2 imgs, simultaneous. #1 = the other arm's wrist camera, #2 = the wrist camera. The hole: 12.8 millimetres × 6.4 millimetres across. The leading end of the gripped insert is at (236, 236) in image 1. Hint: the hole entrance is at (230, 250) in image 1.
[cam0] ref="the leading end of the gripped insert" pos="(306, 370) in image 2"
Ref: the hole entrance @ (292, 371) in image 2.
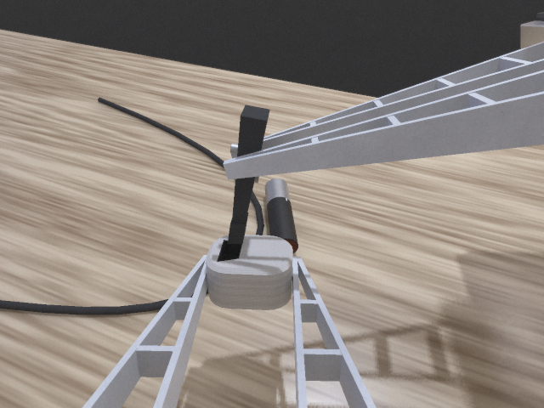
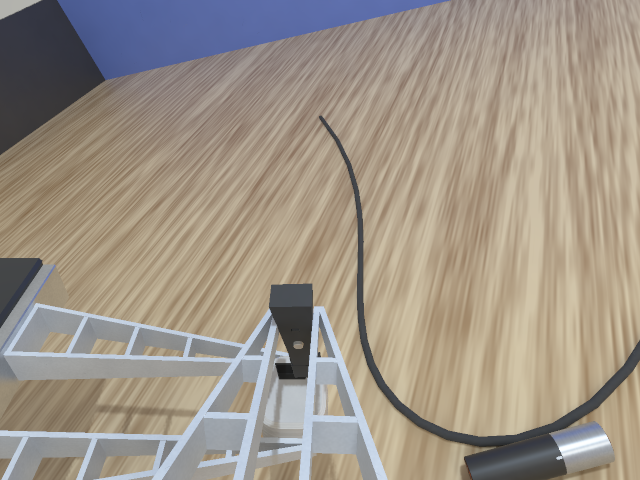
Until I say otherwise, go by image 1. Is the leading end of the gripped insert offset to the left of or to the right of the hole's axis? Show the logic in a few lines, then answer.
Leading end at (236, 236), hole at (230, 250)
Gap along the axis ≈ 2.5 mm
Pushed straight in, it lands at (237, 242)
Its miss has a component of 7.1 px to the right
Scale that way ≈ 2.87 px/mm
Offset = 7.1 / 2.87 = 2.5 mm
Answer: right

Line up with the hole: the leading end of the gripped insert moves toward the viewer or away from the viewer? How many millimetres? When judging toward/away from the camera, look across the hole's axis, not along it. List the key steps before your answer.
Image 1: leading end at (236, 236), hole at (230, 250)
Image 2: leading end at (306, 370), hole at (292, 371)
Let g be the gap along the axis, d the offset away from image 1's camera, and s the offset to the right in image 1
s ≈ 2.5 mm
In image 1 it looks 4.7 mm out along the axis: 0.83 g + 0.55 d - 0.01 s = 4.7
In image 2 it looks 4.6 mm across the axis (right is positive): 1.0 d - 0.01 s = 4.6
Solving: g = 2.6 mm, d = 4.6 mm
Answer: toward, 4.6 mm

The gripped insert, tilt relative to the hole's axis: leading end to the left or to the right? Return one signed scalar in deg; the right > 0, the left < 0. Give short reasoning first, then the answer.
Leading end at (236, 236)
30 mm back along its center line: (248, 159)
If it were straight, that would be at (233, 156)
The difference has a component of 15.2 px to the right
At about 3.15 px/mm, that's 15.2 / 3.15 = 4.8 mm
Its tail end leans asin(4.8 / 30) = 9° that way, so its leading end points to the left
Answer: -9

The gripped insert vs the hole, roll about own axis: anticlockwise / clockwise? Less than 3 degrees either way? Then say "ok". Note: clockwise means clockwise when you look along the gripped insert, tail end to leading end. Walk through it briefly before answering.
Across its leading end, its midline runs from (230, 235) to (243, 238)
Matched to the hole, that would run from (230, 235) to (243, 238)
So it's rolled about 0°
Answer: ok

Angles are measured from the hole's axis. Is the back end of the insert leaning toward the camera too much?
Yes
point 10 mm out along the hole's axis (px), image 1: (229, 225)
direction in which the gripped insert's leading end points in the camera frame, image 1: [-0.17, 0.86, 0.48]
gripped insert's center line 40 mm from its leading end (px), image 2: (293, 305)
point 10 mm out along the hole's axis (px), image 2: (290, 353)
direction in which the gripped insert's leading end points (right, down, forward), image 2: [0.07, 0.67, 0.74]
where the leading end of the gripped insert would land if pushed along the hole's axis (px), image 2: (306, 375)
